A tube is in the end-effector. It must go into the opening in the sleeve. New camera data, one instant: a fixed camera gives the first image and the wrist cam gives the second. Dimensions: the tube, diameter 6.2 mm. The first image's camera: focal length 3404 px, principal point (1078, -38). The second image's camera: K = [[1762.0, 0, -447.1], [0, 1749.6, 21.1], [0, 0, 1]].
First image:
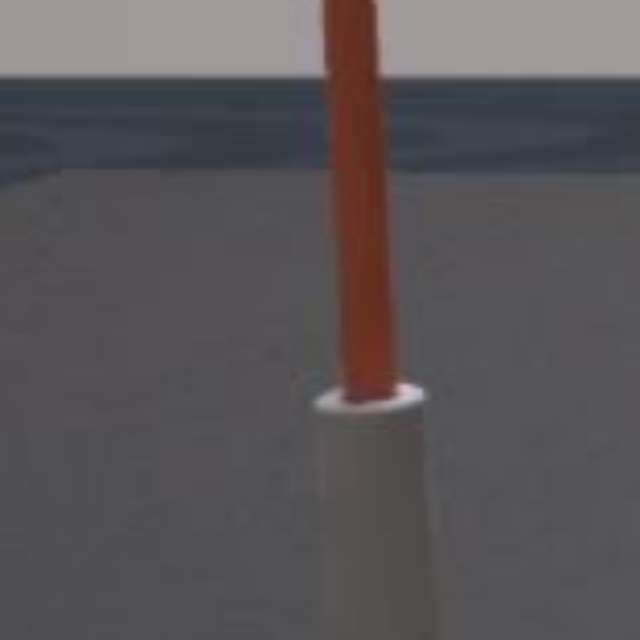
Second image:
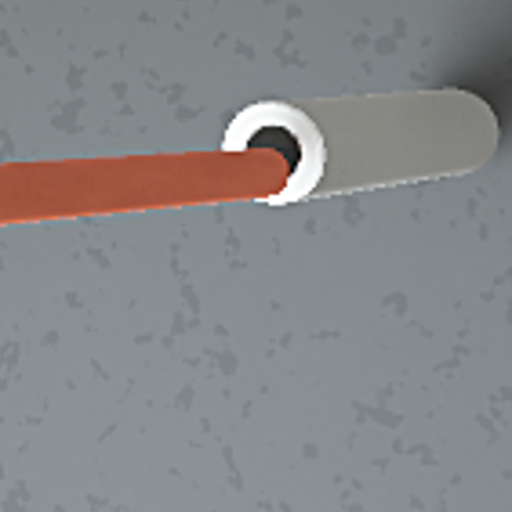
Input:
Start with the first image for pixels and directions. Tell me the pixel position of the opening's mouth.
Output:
(369, 395)

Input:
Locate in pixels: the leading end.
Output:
(370, 388)

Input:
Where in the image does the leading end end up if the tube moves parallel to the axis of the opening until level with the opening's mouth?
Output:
(370, 390)

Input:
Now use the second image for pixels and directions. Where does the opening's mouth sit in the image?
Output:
(271, 152)

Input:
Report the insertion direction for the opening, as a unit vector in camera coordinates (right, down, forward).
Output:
[0.72, 0.00, 0.69]

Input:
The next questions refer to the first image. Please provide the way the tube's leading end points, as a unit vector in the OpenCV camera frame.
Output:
[0.03, 0.99, 0.13]

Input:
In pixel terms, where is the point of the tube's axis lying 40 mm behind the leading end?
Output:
(351, 50)

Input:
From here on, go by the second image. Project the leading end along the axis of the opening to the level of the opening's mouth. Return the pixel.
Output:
(265, 172)

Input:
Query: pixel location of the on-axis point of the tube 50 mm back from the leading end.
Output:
(48, 190)

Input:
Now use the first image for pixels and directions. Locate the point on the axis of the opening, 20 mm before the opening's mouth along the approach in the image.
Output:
(357, 226)

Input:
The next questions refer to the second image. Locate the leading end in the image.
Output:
(264, 172)

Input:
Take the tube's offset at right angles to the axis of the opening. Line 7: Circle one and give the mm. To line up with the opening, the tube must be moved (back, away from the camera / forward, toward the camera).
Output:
Forward, toward the camera, 1.2 mm

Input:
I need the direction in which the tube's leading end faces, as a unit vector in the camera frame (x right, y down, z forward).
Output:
[0.73, 0.02, 0.68]

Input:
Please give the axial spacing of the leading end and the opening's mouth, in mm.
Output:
0.2 mm

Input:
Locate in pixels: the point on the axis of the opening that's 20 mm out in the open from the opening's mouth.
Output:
(195, 161)
